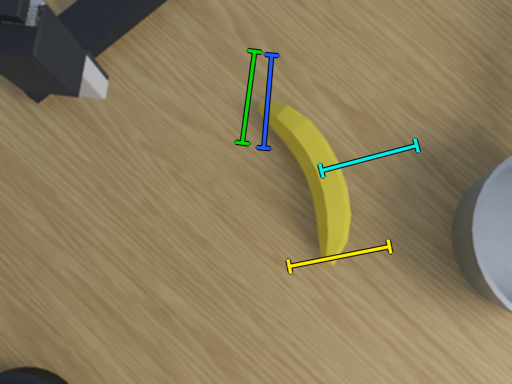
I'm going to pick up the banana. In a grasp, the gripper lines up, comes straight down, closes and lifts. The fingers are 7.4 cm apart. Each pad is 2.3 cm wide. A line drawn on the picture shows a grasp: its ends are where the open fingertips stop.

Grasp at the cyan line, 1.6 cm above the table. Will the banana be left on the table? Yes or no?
Yes
